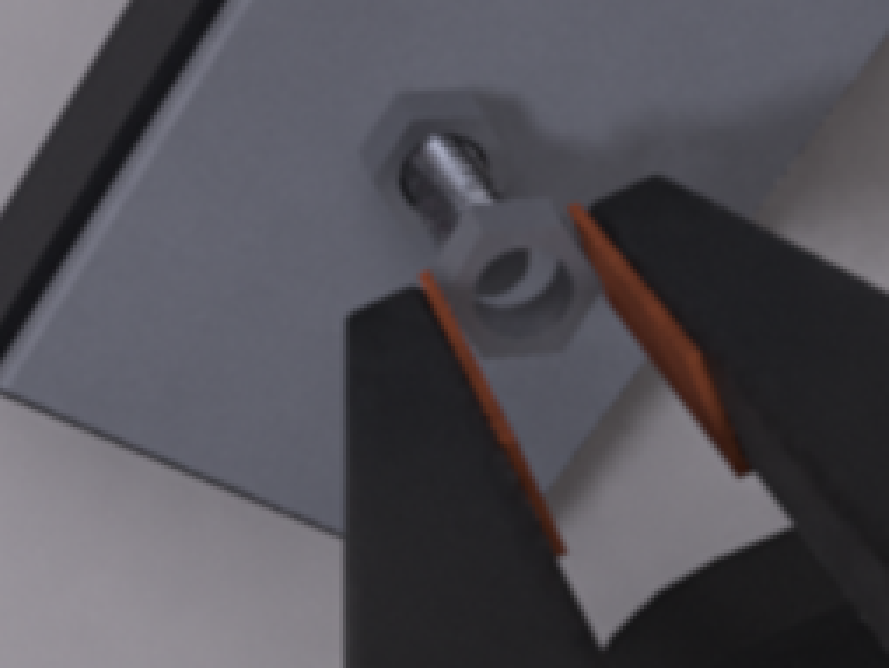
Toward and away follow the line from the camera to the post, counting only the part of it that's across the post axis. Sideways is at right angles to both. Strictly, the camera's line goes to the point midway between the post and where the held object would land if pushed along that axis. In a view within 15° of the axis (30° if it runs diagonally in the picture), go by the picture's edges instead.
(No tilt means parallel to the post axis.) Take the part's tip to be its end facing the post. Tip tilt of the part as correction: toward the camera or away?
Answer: As correction, the tip should be tilted 6° toward the camera.

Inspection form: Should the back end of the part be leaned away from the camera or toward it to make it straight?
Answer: The back end should be leaned 6° away from the camera.

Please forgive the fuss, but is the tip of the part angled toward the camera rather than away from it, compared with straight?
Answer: No

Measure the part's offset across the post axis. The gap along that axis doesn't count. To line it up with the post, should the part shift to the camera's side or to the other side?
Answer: the other side

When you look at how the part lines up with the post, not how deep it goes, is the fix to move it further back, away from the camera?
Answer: Yes

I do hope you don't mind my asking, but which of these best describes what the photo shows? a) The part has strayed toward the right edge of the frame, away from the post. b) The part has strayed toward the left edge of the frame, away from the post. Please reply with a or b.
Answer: a
